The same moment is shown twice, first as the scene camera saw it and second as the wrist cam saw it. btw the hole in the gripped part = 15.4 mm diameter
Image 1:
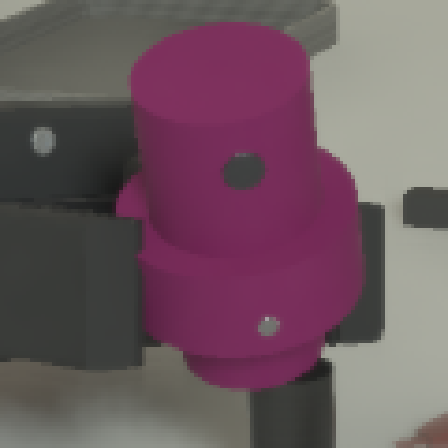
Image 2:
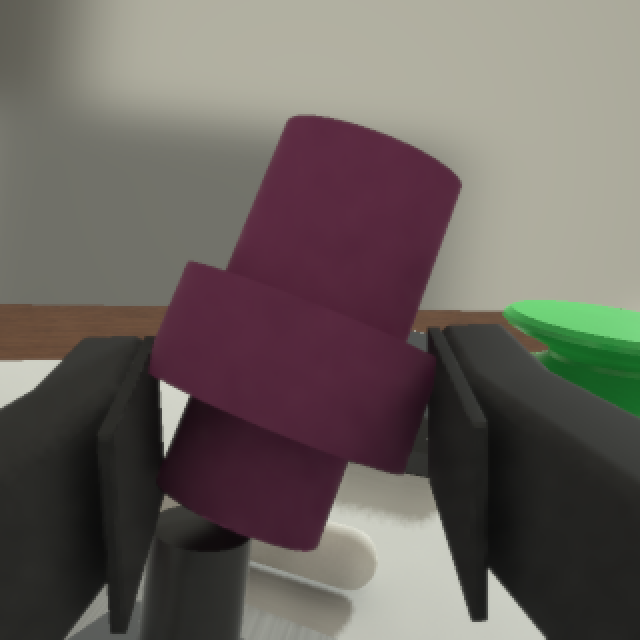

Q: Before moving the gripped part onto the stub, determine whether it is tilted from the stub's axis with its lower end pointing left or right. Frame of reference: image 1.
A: Right
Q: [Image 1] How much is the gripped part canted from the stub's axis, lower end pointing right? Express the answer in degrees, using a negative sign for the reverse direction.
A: 4
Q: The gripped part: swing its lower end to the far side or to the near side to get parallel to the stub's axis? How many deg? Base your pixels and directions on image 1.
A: 20 degrees to the near side
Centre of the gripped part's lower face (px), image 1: [253, 345]
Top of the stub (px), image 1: [290, 368]
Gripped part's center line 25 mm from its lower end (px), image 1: [238, 222]
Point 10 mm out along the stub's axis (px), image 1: [289, 310]
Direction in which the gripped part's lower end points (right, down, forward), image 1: [0.09, 0.73, 0.67]
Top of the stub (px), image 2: [202, 527]
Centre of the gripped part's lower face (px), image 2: [235, 513]
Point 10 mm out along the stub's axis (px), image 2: [210, 455]
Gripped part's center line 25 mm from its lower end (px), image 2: [303, 336]
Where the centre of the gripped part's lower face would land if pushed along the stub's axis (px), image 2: [232, 543]
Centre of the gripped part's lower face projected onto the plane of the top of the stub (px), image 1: [254, 369]
